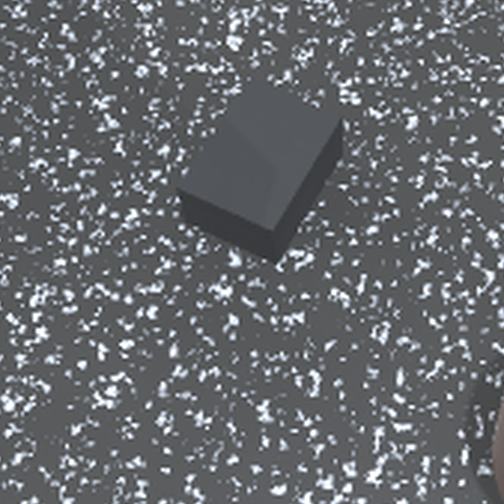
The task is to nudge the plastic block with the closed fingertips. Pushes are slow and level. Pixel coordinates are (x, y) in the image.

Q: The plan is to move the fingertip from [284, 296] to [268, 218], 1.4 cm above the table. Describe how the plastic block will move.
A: It slides along with almost no turn.
